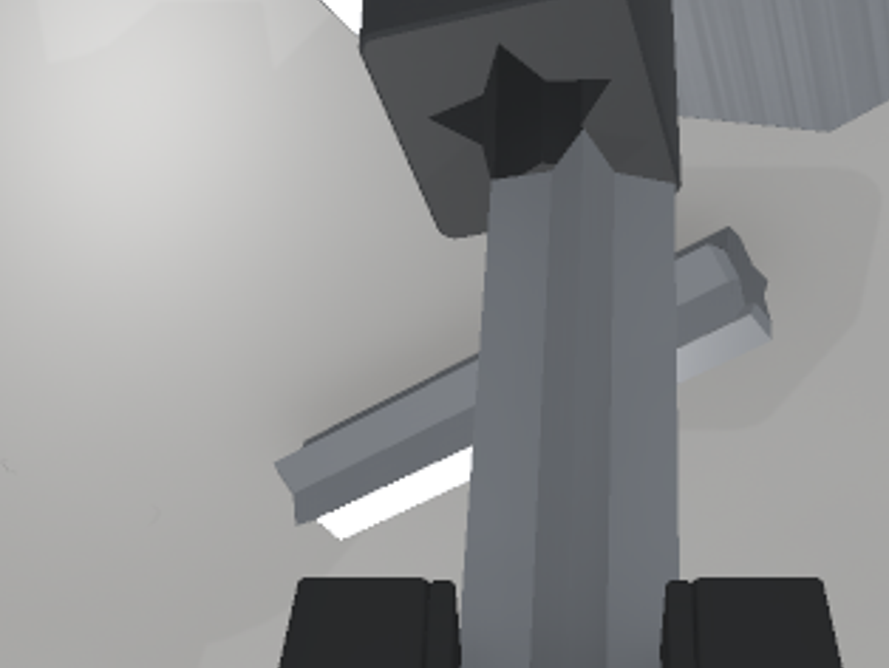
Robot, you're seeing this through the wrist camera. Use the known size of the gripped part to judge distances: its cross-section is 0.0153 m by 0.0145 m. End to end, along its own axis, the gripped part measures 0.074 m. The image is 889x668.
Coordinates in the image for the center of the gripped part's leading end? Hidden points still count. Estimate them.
(582, 196)
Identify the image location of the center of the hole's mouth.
(526, 122)
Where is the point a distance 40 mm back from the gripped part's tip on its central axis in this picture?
(571, 577)
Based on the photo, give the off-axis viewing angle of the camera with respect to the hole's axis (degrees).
41 degrees
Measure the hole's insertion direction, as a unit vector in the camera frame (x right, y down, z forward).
[0.00, -0.85, 0.52]
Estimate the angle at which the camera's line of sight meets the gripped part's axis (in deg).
42 degrees
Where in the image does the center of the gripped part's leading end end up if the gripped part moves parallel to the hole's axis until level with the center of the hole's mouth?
(582, 141)
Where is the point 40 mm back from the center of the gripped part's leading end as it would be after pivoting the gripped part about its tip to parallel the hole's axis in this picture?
(586, 586)
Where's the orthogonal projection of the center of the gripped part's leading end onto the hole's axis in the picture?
(525, 177)
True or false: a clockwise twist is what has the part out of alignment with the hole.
True
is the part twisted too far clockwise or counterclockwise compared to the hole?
clockwise
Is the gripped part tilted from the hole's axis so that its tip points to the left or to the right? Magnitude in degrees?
right, 2 degrees
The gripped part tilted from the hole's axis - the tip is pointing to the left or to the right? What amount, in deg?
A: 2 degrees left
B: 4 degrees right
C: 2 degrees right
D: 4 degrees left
C
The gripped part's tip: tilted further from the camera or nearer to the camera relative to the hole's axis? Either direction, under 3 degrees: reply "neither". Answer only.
neither
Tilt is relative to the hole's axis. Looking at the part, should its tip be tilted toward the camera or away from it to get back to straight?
toward
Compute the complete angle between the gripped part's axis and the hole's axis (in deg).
2 degrees
